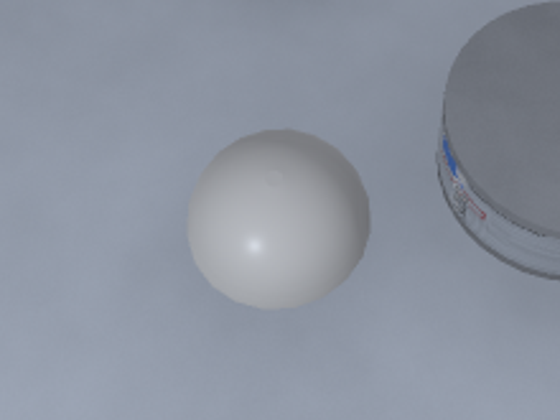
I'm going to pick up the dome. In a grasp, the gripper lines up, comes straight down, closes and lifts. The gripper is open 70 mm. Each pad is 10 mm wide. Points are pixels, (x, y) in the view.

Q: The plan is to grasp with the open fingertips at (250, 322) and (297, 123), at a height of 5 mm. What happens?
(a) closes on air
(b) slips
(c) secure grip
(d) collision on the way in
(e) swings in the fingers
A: c
